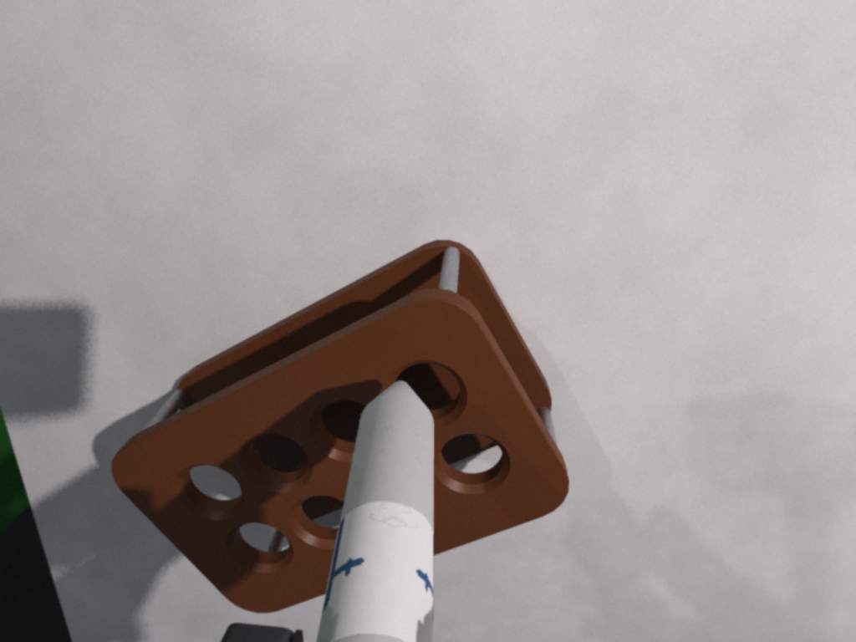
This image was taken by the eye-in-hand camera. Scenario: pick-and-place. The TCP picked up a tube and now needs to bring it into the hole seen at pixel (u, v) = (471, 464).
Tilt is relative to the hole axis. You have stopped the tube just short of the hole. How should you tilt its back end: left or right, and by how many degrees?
Left, 3.7°
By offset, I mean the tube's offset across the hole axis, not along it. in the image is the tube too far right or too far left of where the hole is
too far left
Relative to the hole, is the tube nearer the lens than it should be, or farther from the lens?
Nearer
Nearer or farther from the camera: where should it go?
farther
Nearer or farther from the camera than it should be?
nearer
